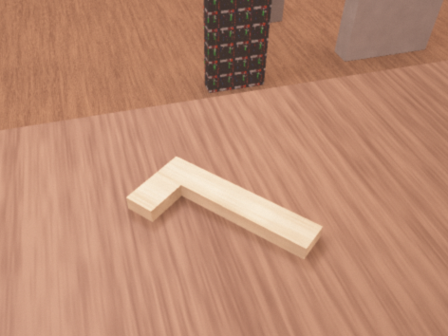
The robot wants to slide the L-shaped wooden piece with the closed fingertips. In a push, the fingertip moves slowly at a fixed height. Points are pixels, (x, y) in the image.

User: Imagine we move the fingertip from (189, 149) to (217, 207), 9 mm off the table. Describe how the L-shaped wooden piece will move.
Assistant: It slides, and turns counterclockwise by about 25° (seen from above).
